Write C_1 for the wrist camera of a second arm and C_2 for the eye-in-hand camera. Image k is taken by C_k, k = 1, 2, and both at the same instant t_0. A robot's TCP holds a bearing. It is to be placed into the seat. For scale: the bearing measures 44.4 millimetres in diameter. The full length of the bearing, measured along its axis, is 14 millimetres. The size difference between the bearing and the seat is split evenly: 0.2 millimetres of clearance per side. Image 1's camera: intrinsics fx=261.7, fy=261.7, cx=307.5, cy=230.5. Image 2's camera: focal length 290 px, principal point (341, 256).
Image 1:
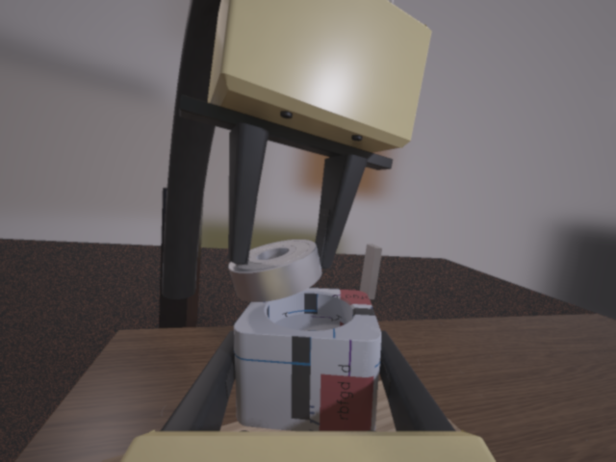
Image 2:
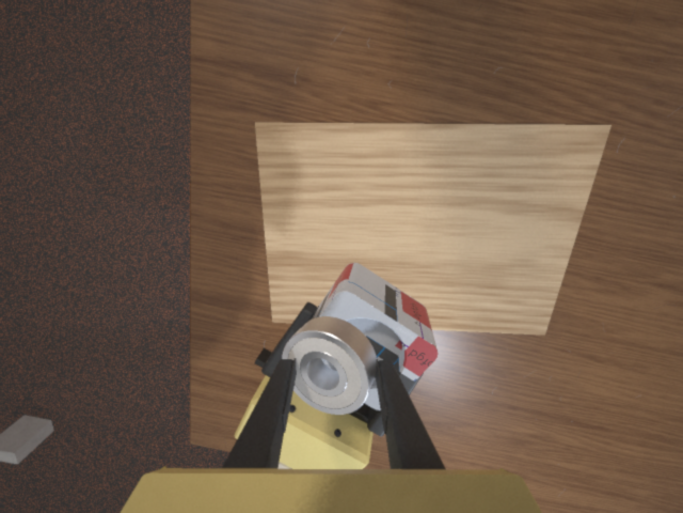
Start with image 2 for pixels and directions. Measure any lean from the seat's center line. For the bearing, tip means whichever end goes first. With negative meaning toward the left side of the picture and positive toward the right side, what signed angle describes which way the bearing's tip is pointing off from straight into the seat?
+13°

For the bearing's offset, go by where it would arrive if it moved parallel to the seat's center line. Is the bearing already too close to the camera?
Yes

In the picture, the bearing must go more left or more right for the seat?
More right

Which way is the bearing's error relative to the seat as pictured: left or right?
Left
